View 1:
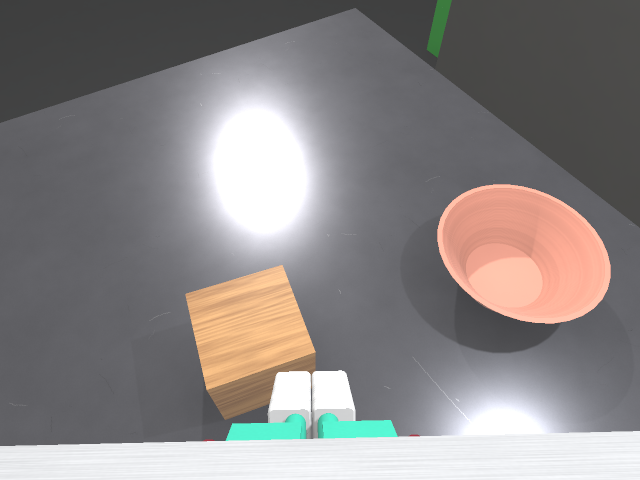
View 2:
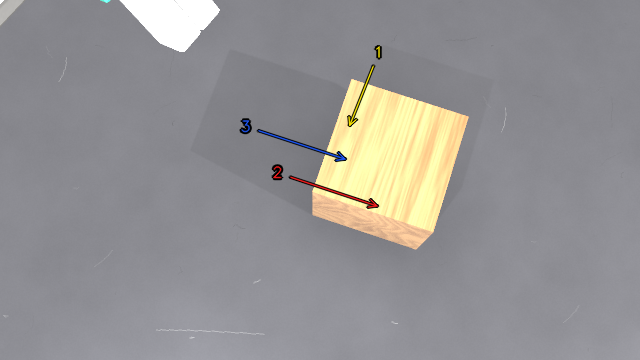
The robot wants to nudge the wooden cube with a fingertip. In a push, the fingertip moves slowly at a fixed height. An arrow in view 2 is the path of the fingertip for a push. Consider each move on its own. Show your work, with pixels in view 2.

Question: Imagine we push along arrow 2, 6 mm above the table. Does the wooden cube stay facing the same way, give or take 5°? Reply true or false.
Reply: Center of mass: (385, 168)
Path: (290, 177) to (376, 205)
Looking along the push, its line passes 15 mm right of the center of mass.
Pushing on the right turns it counterclockwise.
Answer: false

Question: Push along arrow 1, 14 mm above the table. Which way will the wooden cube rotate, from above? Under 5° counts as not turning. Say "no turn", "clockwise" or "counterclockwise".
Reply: Center of mass: (385, 168)
Path: (373, 65) to (349, 125)
Looking along the push, its line passes 27 mm right of the center of mass.
Pushing on the right turns it counterclockwise.
Answer: counterclockwise
